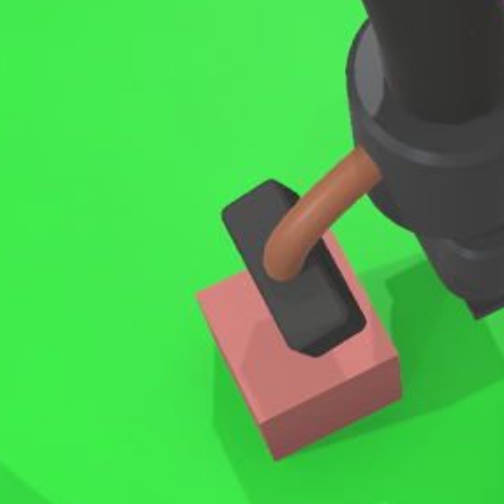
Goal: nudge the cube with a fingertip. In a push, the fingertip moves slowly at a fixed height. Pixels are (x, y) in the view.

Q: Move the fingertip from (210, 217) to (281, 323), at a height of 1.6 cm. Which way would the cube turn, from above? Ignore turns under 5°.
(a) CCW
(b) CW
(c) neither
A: c
